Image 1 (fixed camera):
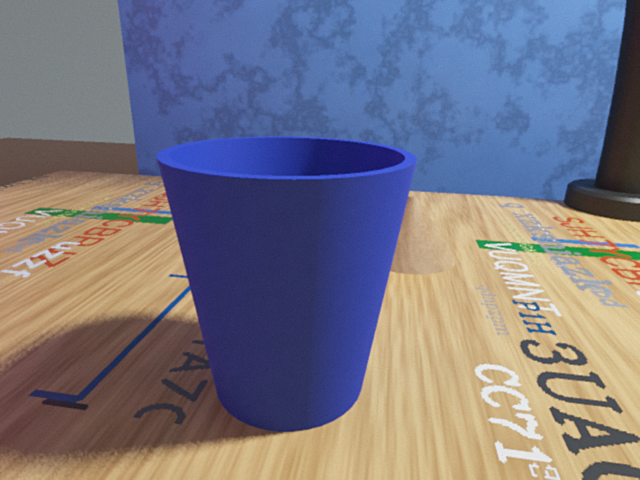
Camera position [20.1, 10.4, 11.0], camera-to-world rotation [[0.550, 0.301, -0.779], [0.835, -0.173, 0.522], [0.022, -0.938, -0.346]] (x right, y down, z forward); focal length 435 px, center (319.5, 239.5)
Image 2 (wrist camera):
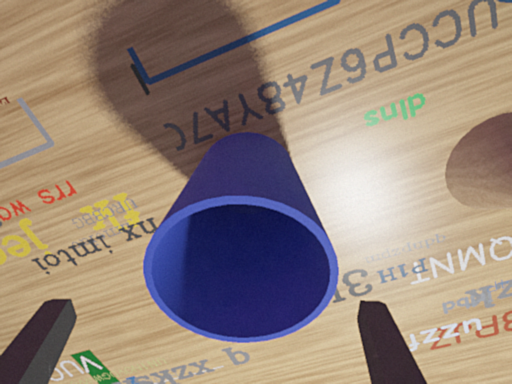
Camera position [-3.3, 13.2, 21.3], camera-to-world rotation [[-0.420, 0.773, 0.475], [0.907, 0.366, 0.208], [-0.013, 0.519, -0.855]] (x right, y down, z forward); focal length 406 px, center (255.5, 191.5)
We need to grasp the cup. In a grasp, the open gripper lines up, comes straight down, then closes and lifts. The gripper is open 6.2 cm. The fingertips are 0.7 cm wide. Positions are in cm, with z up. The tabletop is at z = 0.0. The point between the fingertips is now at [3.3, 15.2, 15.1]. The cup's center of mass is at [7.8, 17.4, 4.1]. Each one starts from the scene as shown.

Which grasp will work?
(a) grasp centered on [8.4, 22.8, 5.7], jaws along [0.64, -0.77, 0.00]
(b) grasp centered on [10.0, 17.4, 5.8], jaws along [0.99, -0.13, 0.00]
(b)

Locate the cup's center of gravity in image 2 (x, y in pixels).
[245, 214]

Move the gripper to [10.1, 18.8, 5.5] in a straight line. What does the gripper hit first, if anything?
The cup
